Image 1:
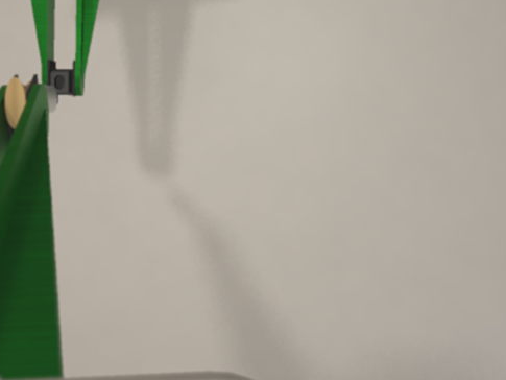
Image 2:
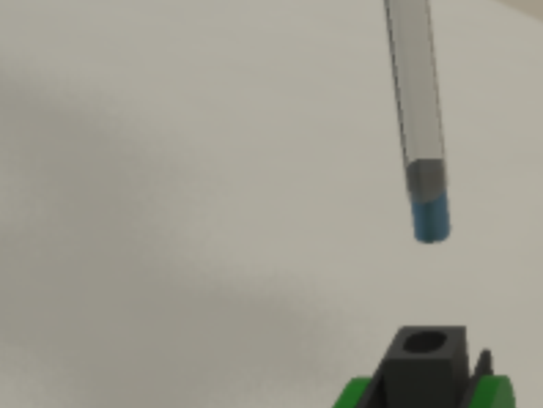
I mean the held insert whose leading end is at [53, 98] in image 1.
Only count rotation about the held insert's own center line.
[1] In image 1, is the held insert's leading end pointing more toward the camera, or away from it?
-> Away
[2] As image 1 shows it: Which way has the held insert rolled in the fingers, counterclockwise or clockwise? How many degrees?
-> 0 degrees
